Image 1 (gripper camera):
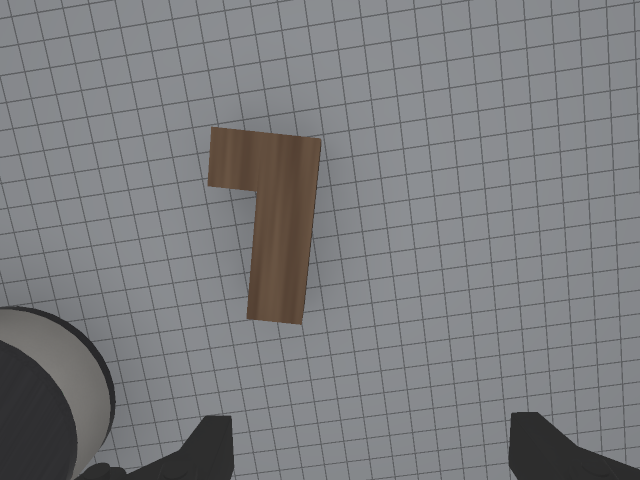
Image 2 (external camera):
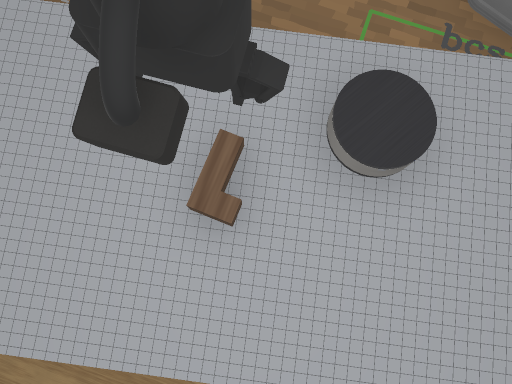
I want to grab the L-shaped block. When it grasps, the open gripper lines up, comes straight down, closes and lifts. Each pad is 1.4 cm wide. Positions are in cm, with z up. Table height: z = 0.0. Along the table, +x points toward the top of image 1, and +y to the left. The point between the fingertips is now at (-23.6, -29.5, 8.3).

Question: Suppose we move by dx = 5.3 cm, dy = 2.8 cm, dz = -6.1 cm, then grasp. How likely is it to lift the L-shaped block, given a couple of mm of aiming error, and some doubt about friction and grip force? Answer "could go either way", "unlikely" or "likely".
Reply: could go either way

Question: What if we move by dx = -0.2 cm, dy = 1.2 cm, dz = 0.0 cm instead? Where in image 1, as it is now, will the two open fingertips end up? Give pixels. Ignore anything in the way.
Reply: (186, 448) and (461, 445)

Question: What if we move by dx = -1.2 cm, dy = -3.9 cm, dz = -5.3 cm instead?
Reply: (367, 383) and (549, 380)
